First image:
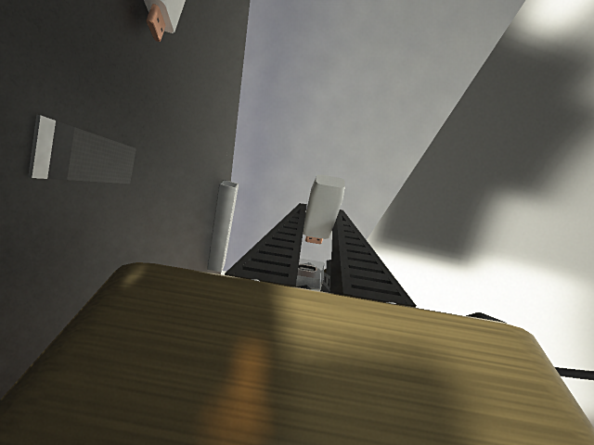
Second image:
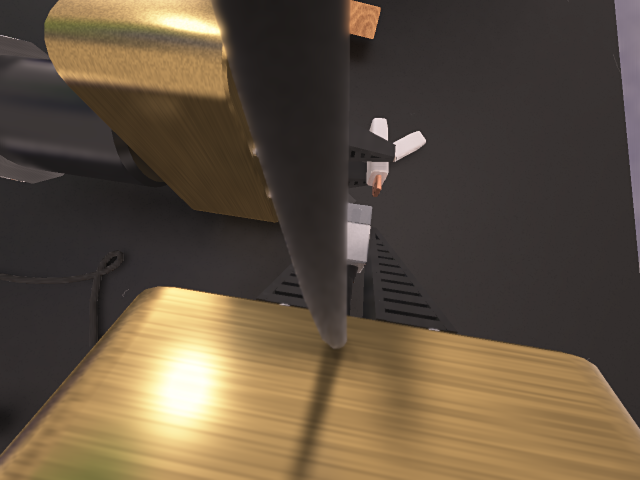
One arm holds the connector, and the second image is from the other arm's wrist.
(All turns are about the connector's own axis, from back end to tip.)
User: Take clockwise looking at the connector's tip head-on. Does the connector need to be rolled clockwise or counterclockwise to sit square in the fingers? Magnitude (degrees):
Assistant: 2° counterclockwise
